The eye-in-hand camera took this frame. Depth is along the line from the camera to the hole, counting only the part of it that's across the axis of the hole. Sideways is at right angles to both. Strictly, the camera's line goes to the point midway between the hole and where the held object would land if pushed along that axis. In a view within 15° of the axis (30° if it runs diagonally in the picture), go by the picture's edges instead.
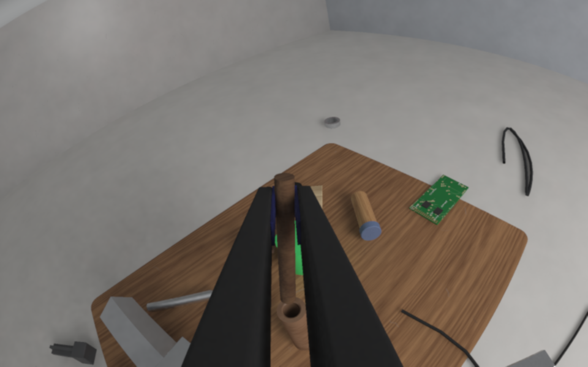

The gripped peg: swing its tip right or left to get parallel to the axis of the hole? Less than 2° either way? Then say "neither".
Right
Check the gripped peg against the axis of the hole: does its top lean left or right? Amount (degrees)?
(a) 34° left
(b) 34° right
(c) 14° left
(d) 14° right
d
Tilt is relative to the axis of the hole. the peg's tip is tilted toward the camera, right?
yes
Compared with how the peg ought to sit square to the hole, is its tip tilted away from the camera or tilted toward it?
Toward it
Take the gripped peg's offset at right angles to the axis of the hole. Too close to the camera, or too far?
Too far.
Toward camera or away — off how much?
4 mm away from the camera.
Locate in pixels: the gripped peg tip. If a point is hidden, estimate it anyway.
[288, 298]
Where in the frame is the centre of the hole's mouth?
[291, 309]
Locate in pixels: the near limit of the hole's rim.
[294, 316]
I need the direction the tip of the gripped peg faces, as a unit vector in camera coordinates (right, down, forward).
[0.01, 0.91, 0.42]
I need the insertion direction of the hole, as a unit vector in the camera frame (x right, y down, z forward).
[0.18, 0.76, 0.62]
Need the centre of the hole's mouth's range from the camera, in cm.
16.9 cm
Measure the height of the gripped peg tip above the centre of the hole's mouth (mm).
6 mm
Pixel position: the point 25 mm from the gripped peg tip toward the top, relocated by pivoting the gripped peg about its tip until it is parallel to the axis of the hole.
[278, 274]
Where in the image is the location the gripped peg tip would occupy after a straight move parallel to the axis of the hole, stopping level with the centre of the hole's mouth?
[290, 303]
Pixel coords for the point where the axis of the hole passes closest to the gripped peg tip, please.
[289, 304]
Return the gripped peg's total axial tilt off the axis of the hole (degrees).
17°
